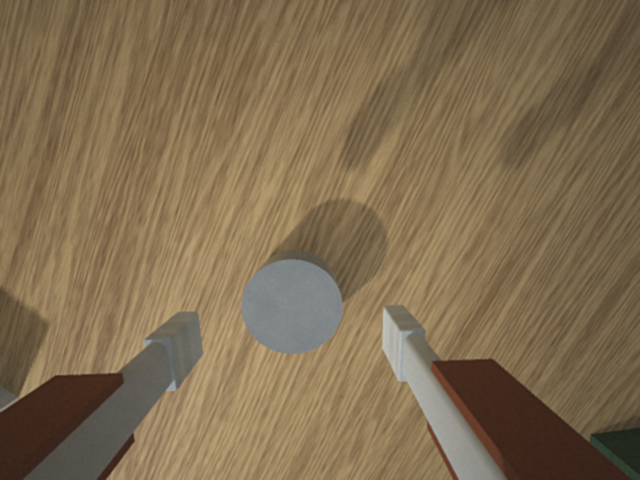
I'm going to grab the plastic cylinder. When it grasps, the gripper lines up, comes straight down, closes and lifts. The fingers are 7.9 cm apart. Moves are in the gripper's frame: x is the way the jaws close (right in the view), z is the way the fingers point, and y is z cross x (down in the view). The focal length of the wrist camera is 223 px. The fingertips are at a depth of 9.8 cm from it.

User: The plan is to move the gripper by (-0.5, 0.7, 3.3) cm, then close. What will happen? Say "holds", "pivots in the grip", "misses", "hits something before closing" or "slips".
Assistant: misses

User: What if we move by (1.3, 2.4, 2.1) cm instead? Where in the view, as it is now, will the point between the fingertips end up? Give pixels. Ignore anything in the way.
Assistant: (321, 348)

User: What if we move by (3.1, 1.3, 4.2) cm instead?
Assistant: (349, 311)

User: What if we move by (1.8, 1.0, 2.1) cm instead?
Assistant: (330, 323)

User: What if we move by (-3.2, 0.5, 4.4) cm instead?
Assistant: (249, 299)

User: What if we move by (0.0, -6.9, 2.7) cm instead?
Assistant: (292, 175)

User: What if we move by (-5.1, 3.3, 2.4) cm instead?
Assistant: (208, 362)

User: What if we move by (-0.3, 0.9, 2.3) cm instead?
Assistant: (292, 322)

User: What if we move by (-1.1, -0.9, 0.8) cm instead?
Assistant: (270, 304)
